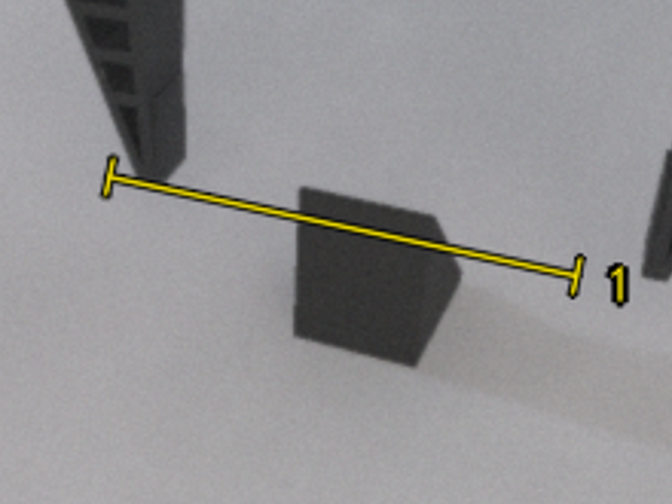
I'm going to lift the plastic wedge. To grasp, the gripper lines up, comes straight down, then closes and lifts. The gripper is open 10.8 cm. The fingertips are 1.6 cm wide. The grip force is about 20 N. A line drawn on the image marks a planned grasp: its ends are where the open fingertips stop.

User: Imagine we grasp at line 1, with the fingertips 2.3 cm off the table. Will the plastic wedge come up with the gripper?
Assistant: Yes.
